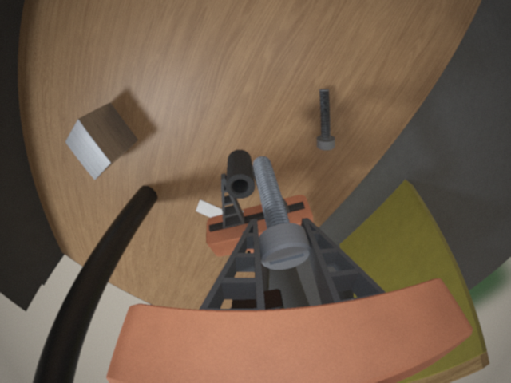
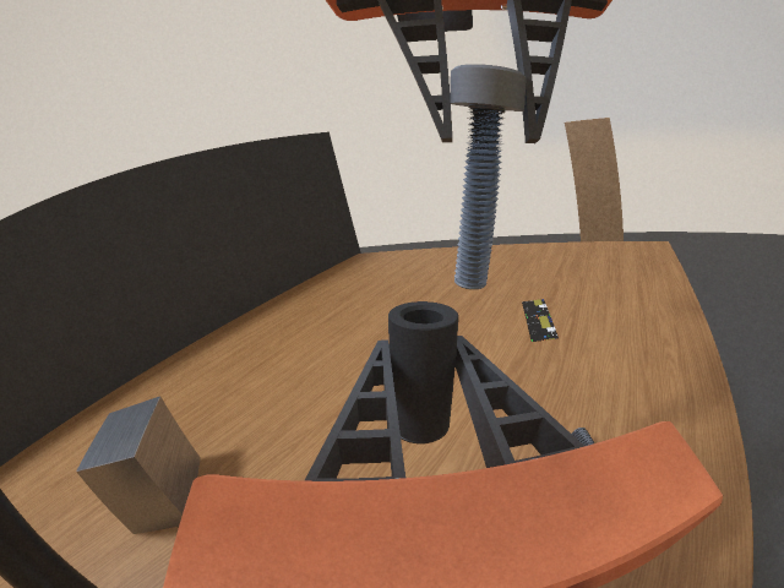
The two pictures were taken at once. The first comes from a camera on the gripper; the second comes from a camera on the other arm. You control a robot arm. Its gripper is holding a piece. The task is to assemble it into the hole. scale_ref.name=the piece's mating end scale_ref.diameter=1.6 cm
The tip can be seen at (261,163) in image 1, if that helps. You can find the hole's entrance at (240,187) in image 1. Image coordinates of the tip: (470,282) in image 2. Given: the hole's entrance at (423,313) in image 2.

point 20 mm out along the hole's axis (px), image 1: (240,199)
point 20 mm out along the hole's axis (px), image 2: (424,265)
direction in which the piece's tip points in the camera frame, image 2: [-0.02, 0.87, 0.48]
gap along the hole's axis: 5 mm
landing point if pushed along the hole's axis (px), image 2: (469,293)
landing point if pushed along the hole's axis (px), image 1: (261,160)
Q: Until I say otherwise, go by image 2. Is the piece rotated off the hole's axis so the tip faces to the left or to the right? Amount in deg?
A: left, 3.4°
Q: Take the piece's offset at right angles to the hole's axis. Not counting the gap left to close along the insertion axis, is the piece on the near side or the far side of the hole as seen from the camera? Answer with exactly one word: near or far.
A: far
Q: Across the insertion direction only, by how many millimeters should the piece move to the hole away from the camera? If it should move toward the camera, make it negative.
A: -28 mm
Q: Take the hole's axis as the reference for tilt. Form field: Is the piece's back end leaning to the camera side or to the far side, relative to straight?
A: The back end leans 8.9° to the camera side.
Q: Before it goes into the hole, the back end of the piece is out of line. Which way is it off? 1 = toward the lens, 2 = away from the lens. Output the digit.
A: 1
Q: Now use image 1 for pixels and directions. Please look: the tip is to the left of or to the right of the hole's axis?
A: right
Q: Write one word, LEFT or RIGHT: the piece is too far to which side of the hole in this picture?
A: RIGHT
